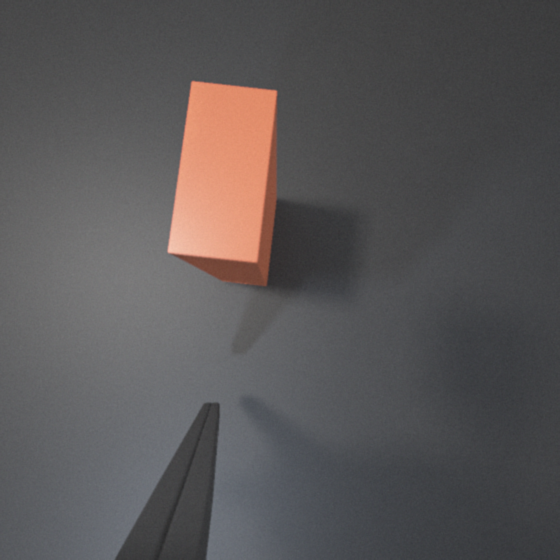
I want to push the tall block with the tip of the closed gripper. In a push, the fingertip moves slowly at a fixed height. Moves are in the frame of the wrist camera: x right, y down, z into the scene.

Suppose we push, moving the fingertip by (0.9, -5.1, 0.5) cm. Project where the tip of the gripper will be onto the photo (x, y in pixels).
(237, 271)

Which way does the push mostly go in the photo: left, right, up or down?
up

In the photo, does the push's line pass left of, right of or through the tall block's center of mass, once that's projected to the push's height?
Through it

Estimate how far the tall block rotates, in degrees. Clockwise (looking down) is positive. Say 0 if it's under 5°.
0

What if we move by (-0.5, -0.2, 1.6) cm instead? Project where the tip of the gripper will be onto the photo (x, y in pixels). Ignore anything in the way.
(208, 387)

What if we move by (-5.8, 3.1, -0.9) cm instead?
(40, 506)
